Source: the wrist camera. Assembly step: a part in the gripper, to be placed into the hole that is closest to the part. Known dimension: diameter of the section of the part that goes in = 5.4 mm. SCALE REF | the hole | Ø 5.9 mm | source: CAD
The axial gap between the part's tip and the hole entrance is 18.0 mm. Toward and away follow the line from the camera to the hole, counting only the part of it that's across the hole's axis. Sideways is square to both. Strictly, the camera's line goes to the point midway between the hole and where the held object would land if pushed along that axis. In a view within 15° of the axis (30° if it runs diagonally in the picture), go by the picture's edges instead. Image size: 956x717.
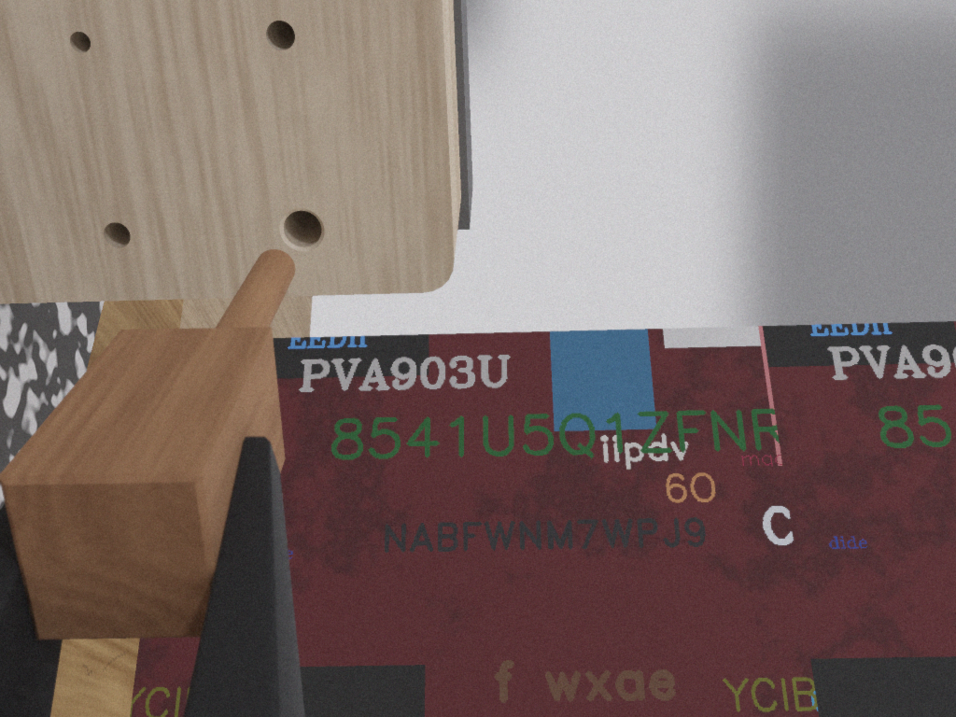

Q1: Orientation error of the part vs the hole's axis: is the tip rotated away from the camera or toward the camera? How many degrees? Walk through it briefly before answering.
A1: Tip at (275, 268)
50 mm back along its center line: (181, 440)
If it were straight, that would be at (169, 451)
The difference has a component of 14.8 px toward the camera
At about 9.17 px/mm, that's 14.8 / 9.17 = 1.6 mm
Its tail end leans asin(1.6 / 50) = 2° that way, so its tip points away from the camera
Answer: 2° away
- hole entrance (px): (302, 230)
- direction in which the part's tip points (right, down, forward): [-0.01, -0.40, 0.92]
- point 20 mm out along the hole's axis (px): (276, 275)
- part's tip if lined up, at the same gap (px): (279, 270)
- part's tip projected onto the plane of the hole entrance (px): (298, 228)
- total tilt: 2°
